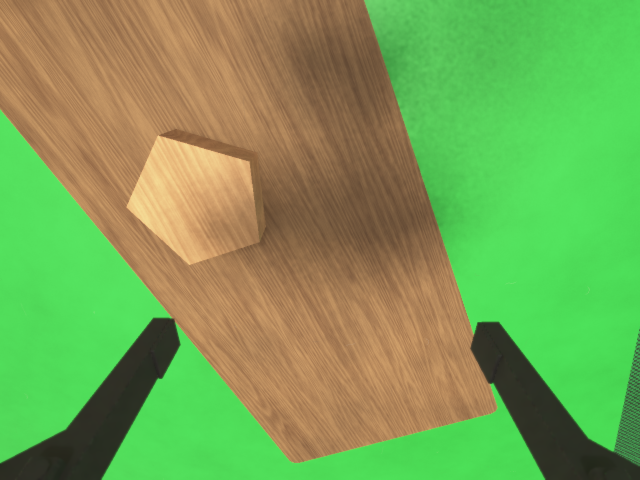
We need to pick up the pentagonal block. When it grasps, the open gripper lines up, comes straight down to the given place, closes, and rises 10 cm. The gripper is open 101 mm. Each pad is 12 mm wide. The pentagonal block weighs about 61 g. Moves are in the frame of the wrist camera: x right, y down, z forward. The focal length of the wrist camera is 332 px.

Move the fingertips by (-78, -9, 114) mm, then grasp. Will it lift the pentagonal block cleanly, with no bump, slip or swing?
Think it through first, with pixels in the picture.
Open fingertips: (135, 272) and (282, 273)
Their height above the table: 14 mm
Way in: clear.
Between the pads: nothing. They close 6 mm to the side of it.
Answer: No.
